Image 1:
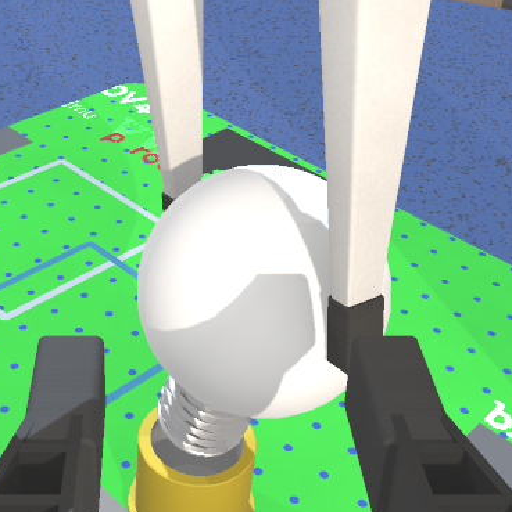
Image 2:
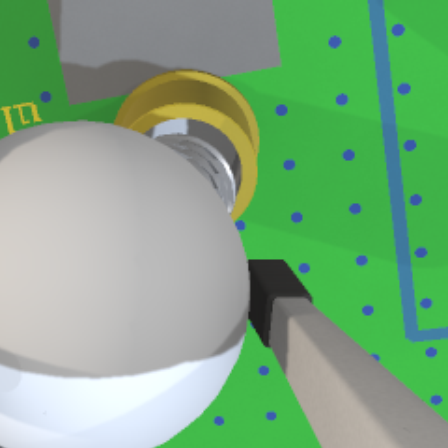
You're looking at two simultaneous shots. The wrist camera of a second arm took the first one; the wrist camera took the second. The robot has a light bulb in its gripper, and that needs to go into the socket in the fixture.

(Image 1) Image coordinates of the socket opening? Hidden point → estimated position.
[197, 438]
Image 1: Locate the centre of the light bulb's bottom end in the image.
[200, 417]
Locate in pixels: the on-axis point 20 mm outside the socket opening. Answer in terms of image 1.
[202, 387]
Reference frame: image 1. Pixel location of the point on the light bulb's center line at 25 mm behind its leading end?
[223, 369]
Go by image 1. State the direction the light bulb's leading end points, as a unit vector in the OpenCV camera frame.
[-0.21, 0.67, 0.71]
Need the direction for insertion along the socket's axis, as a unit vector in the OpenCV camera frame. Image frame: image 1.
[-0.04, 0.84, 0.53]
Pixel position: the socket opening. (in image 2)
[183, 174]
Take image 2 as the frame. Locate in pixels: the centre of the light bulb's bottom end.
[182, 186]
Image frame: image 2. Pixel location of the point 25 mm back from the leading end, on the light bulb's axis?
[144, 223]
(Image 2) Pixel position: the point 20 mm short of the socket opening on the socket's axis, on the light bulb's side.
[182, 201]
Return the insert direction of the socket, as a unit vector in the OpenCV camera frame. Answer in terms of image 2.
[0.19, -0.34, 0.92]
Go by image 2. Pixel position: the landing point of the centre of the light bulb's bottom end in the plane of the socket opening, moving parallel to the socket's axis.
[182, 175]
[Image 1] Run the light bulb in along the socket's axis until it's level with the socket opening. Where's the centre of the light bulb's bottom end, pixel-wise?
[198, 438]
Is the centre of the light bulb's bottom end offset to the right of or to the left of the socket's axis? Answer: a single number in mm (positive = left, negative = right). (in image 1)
-0.2
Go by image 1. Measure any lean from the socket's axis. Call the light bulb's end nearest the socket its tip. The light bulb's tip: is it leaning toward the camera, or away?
away
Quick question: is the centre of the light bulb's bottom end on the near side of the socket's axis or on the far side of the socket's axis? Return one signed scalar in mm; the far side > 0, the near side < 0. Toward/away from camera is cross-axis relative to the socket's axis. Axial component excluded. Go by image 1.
0.1
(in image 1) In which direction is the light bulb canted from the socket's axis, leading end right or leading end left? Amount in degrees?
11° left
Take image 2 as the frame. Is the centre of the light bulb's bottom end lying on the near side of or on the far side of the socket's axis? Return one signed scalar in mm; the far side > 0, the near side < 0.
0.3
